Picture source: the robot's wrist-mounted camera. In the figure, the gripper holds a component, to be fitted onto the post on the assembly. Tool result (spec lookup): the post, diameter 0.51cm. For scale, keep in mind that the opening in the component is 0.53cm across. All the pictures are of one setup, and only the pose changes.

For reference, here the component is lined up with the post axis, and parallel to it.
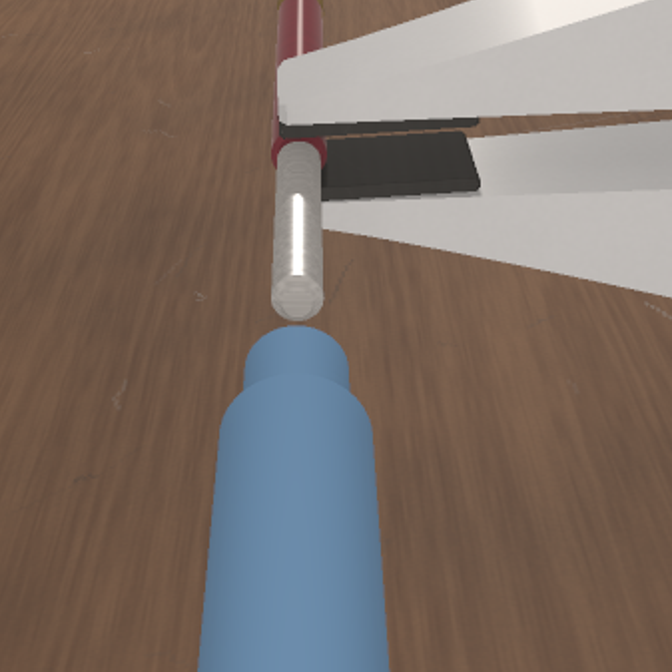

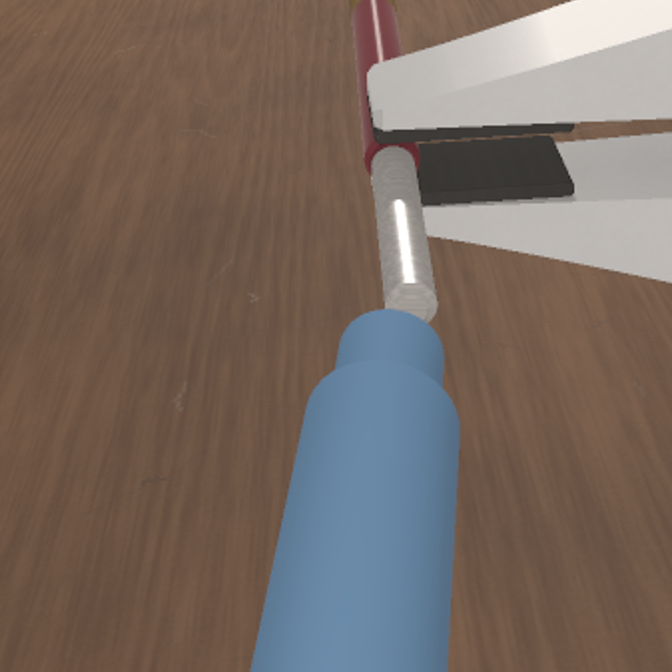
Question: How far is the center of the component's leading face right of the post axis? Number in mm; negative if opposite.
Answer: -2

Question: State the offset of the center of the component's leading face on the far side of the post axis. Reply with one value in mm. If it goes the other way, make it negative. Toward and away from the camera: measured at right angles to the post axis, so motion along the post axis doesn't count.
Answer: -3

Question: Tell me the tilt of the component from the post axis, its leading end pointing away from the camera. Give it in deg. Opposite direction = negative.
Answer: -1

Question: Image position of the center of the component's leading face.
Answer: (391, 351)

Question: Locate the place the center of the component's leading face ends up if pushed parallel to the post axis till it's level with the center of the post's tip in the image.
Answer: (385, 287)

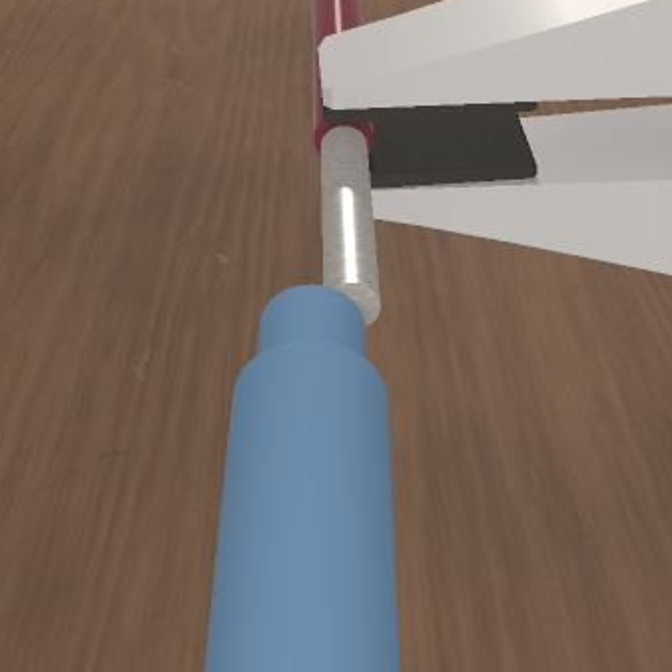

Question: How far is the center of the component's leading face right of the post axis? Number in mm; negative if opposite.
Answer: -4

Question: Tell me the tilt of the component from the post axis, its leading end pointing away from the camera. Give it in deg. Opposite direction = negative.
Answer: -2

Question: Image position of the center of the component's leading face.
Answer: (312, 326)

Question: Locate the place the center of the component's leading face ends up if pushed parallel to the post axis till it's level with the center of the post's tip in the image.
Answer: (312, 314)
